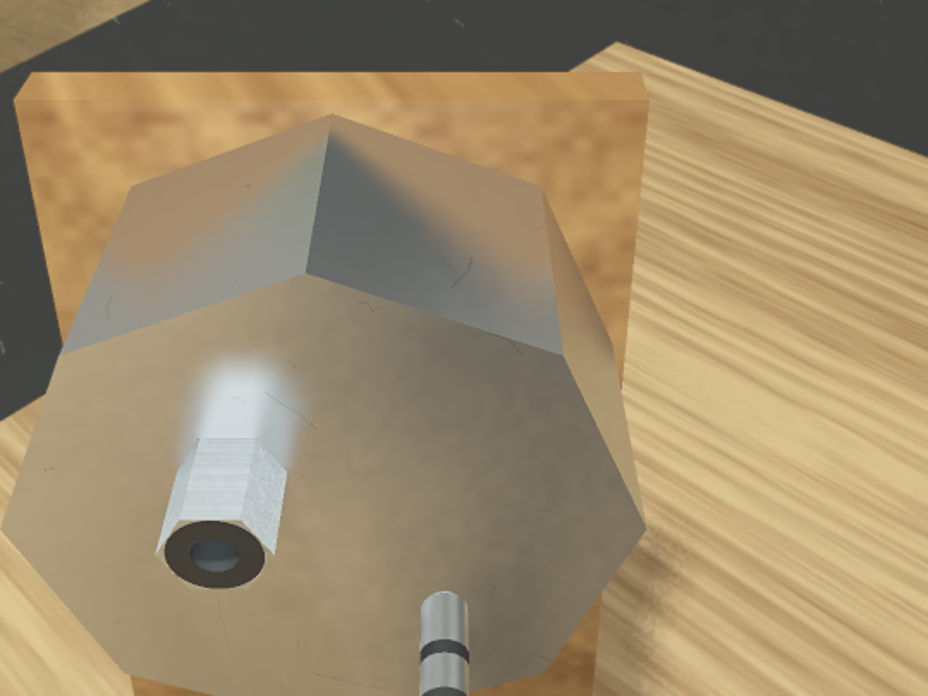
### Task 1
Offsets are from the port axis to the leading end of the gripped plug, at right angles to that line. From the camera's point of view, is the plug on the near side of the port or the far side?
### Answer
The near side.

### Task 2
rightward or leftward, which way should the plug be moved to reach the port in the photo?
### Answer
leftward

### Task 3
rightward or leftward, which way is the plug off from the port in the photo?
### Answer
rightward

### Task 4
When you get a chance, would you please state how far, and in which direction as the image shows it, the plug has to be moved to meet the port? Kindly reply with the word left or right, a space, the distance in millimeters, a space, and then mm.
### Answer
left 19 mm
